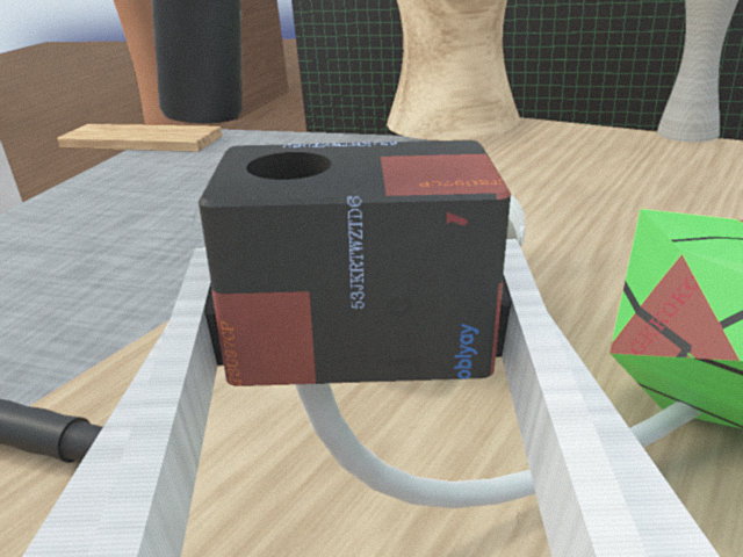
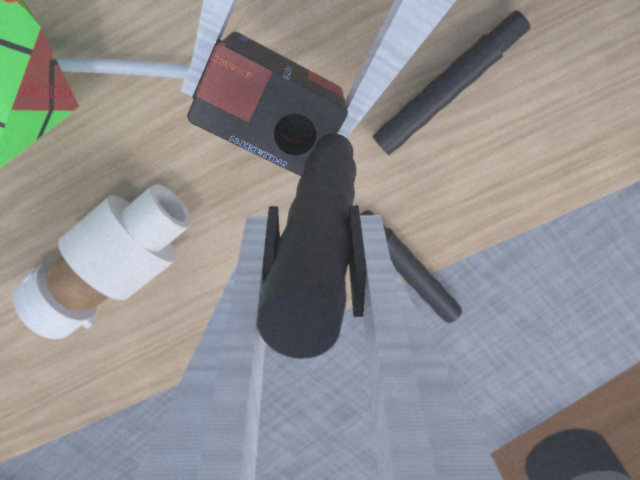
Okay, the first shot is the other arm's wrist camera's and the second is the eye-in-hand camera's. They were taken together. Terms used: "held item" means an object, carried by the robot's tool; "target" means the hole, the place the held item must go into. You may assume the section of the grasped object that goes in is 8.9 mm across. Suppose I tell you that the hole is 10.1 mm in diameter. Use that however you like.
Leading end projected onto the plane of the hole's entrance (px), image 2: (333, 142)
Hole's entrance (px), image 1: (289, 165)
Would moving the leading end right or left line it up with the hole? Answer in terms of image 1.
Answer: Right
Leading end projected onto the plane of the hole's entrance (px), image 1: (210, 173)
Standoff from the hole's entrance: 6.8 mm
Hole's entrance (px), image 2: (295, 134)
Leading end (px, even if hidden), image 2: (334, 151)
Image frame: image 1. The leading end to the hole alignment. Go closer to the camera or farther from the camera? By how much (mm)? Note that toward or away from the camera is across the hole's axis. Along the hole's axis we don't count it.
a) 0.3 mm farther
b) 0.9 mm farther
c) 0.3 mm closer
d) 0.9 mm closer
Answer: b
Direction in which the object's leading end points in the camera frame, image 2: [0.09, -0.45, 0.89]
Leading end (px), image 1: (201, 115)
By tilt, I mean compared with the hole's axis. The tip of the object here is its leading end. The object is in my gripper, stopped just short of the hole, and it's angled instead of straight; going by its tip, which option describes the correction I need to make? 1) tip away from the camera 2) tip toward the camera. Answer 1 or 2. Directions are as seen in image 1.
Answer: 1
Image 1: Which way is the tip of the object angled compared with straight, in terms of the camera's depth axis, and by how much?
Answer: Toward the camera, 2°
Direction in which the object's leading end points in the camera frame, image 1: [-0.07, 0.90, 0.43]
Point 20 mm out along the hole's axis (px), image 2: (292, 162)
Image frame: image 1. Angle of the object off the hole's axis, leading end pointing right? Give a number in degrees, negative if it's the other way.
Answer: -5
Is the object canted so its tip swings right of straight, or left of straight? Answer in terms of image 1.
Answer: Left
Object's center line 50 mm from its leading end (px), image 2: (312, 255)
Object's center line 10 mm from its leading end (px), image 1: (197, 17)
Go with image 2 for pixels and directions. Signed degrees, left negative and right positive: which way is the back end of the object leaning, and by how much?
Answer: -6°
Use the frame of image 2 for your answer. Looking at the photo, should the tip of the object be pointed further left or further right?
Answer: It should be pointed further left.
